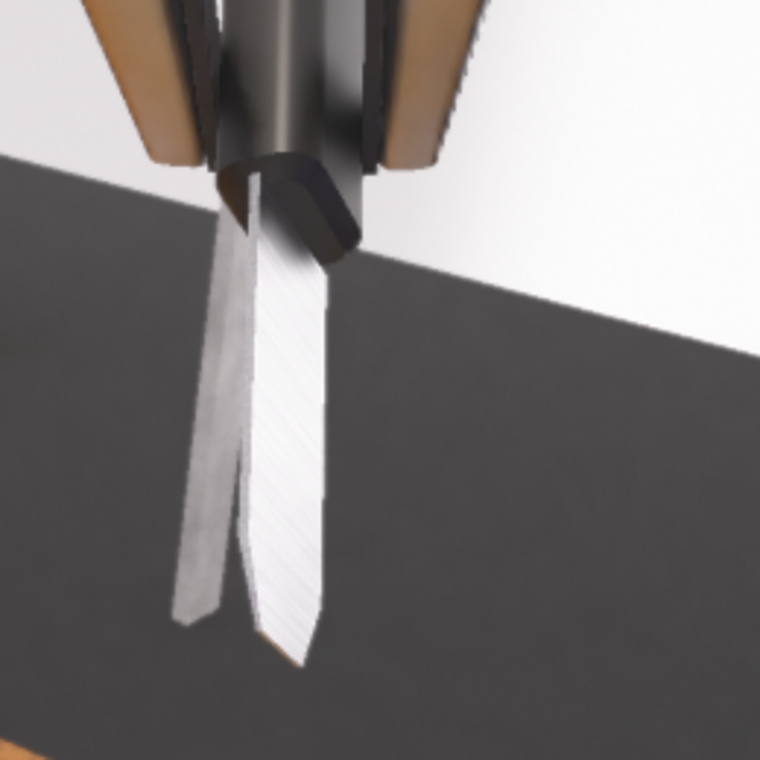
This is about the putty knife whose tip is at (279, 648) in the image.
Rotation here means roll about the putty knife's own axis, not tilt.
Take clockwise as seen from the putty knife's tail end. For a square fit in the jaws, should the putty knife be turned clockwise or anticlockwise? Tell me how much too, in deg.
19° anticlockwise

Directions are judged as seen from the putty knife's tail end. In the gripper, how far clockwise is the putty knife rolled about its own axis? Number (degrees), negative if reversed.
19

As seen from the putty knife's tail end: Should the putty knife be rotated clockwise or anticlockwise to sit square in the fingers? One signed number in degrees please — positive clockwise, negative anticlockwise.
-19

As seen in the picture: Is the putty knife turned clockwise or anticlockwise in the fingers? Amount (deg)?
19° anticlockwise

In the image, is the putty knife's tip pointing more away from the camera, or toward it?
toward
